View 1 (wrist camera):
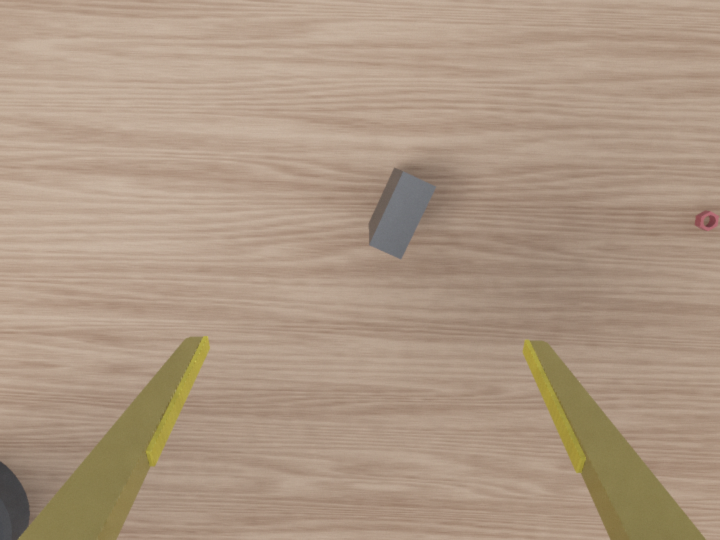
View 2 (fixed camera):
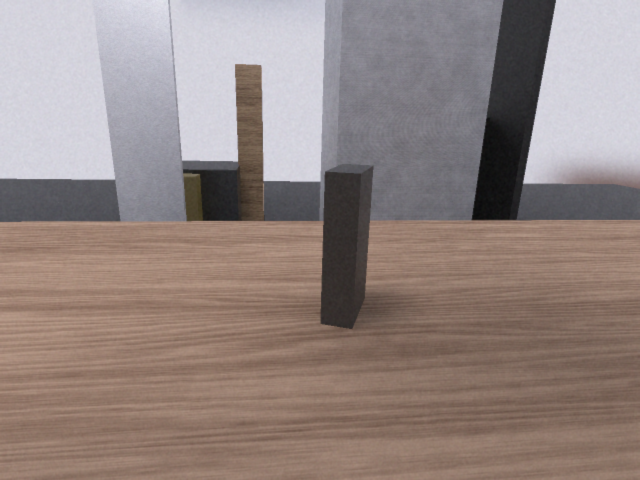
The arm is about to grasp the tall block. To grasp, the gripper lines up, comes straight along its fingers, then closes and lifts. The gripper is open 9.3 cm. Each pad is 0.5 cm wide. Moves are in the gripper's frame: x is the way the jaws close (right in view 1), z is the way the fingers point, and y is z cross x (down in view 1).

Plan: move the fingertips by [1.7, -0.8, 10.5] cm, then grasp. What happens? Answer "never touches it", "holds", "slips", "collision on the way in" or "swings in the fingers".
holds

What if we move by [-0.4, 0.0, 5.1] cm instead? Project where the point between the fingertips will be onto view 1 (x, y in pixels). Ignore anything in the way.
[355, 264]

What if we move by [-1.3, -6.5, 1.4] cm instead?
[319, 107]

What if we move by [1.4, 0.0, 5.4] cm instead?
[401, 260]

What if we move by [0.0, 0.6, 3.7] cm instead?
[366, 295]
